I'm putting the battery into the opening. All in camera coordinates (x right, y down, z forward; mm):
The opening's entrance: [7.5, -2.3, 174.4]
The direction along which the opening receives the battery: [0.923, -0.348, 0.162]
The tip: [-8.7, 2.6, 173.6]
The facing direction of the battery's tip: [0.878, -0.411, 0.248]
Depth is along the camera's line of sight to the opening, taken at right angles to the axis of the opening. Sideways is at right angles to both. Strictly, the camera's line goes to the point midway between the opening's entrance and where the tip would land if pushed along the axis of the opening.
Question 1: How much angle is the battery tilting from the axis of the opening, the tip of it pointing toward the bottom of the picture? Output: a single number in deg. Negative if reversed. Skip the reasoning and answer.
-4

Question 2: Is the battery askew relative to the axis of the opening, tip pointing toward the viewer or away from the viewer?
Away

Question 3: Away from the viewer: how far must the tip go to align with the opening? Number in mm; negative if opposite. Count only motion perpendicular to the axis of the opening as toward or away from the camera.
-2

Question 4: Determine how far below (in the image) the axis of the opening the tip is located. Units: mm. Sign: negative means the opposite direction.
-1
